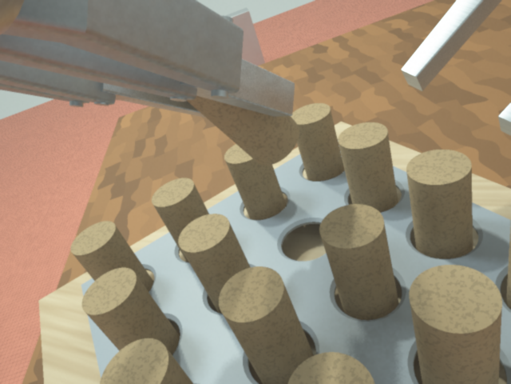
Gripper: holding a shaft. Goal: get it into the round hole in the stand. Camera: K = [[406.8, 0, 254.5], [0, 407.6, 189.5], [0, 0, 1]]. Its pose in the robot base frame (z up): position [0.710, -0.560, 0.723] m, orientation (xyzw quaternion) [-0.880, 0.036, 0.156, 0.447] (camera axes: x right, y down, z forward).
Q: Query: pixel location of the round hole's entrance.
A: [306, 238]

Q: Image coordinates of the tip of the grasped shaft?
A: [274, 141]

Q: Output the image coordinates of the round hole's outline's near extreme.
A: [313, 257]

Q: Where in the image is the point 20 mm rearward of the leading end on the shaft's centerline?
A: [248, 115]

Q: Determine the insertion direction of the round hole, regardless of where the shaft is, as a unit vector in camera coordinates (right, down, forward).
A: [0.31, 0.77, 0.55]

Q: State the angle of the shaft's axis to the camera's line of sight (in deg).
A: 49 degrees

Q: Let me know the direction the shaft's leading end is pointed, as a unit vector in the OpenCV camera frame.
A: [0.57, 0.45, 0.69]

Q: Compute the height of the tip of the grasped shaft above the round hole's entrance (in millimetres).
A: 61.2 mm

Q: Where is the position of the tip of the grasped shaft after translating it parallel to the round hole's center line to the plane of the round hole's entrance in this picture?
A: [307, 239]

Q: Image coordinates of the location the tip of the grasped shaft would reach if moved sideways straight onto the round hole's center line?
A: [274, 140]

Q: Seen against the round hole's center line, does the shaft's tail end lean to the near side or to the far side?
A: Near side

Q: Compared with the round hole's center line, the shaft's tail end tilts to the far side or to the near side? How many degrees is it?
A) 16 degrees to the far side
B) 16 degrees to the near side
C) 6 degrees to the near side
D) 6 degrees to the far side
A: B

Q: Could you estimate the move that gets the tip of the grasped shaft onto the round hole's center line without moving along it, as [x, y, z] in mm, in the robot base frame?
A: [-0.4, 0.8, 0.0]

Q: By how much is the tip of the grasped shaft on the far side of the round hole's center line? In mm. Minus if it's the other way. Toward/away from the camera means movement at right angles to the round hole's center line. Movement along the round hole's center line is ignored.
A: -0.9

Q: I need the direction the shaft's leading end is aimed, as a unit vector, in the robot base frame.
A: [0.28, 0.33, -0.90]
